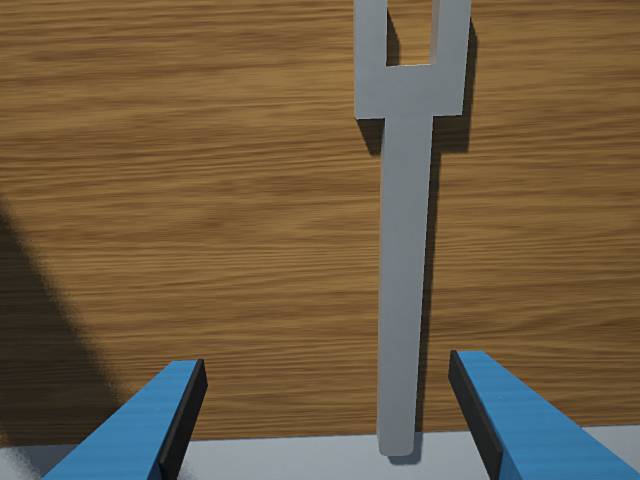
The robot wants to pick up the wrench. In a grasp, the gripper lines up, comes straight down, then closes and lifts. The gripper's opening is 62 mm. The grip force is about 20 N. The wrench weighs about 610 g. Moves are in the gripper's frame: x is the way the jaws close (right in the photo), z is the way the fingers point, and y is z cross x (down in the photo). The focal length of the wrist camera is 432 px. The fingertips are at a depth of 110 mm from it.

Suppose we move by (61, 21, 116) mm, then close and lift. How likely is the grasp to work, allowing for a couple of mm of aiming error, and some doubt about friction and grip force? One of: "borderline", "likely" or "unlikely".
borderline

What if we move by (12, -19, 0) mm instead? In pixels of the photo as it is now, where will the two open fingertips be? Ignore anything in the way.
(245, 306) and (505, 298)

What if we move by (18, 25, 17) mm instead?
(286, 398) and (483, 391)

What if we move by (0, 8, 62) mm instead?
(245, 282) and (402, 277)

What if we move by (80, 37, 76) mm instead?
(435, 318) and (573, 313)
